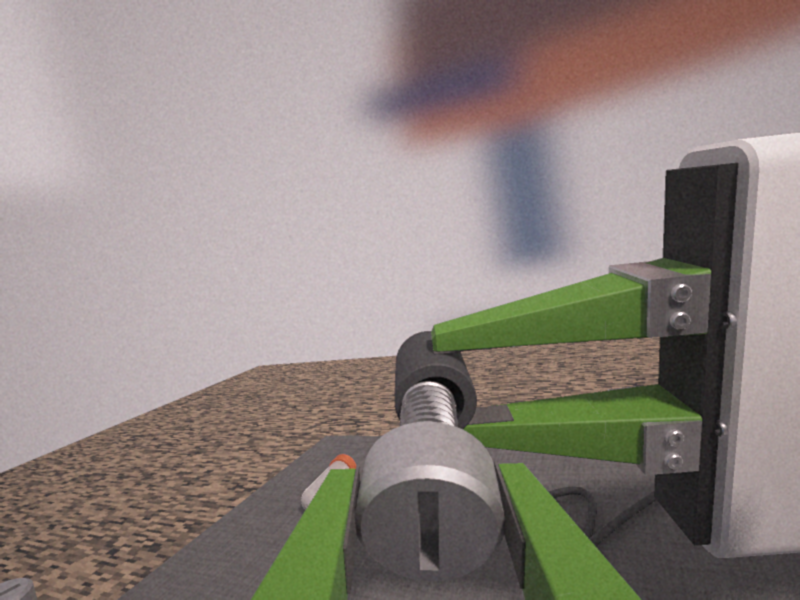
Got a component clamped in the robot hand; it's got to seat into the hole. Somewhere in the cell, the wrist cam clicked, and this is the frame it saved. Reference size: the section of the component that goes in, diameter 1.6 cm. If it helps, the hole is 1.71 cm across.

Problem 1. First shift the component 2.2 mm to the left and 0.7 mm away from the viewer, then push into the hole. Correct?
No. That move goes the wrong way. Swing the component's tail end 4° to the right and 6° toward the viewer, pivoting on its leading end. Move the component 2.2 mm to the right and 0.7 mm away from the viewer. Then guide it straight in.
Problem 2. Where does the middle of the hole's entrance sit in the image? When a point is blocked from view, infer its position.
(435, 402)
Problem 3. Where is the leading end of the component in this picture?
(428, 403)
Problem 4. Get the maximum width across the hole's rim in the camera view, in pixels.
57
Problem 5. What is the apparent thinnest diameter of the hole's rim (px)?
52
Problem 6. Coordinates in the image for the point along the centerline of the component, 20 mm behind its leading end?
(428, 449)
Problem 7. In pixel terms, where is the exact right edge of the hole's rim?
(464, 398)
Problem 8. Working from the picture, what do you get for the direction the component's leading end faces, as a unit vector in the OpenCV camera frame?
[0.06, -0.35, 0.94]
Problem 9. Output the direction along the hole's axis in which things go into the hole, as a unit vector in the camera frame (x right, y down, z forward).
[0.00, -0.23, 0.97]
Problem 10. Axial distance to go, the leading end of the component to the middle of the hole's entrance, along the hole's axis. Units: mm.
1.1 mm
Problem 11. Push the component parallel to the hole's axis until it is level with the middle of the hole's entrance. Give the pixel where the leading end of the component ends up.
(428, 401)
